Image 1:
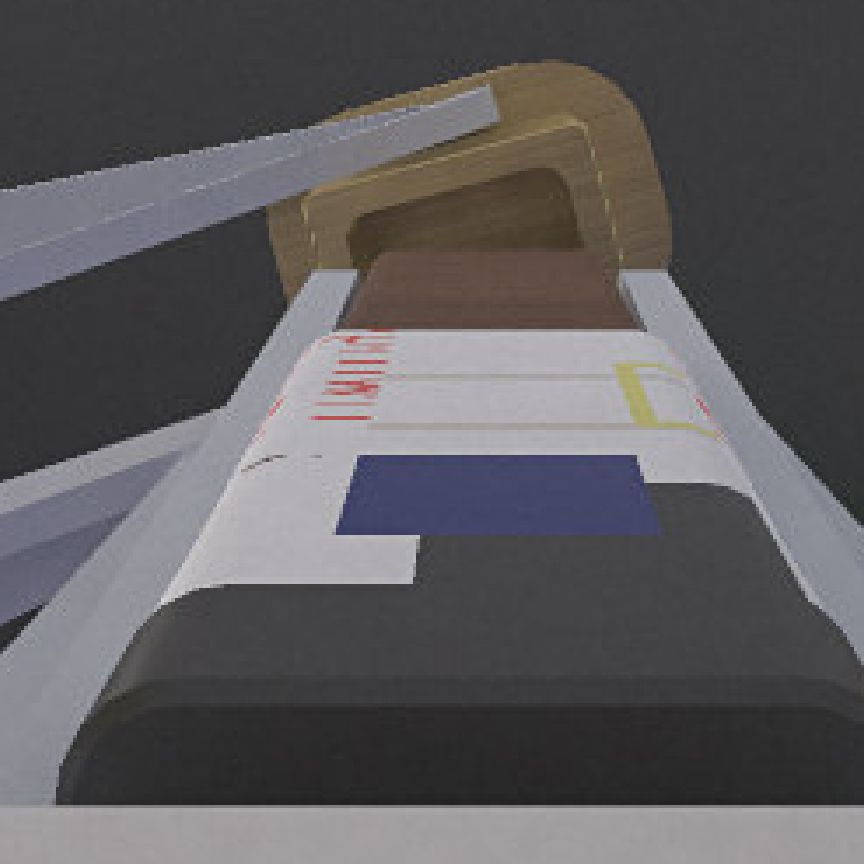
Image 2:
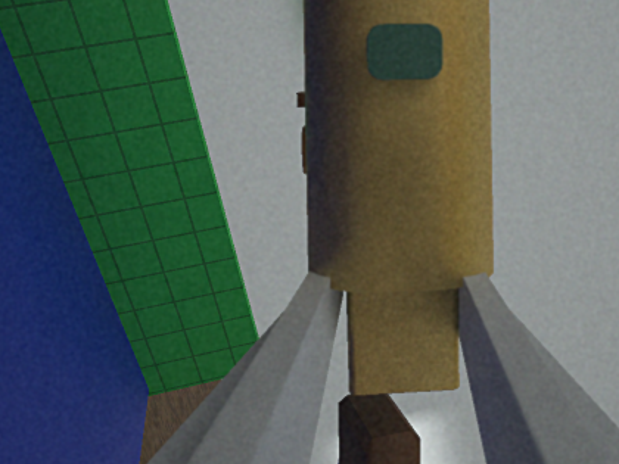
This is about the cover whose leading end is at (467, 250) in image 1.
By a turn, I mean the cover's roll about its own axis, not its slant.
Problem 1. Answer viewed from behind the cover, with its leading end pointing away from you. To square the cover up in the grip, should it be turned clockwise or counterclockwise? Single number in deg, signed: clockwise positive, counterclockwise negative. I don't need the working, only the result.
4
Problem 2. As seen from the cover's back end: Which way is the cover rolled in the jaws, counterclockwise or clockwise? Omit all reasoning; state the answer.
counterclockwise
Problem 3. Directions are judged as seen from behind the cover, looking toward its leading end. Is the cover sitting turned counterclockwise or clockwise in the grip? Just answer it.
counterclockwise
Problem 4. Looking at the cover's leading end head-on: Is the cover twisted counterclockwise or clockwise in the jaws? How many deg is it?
4° clockwise
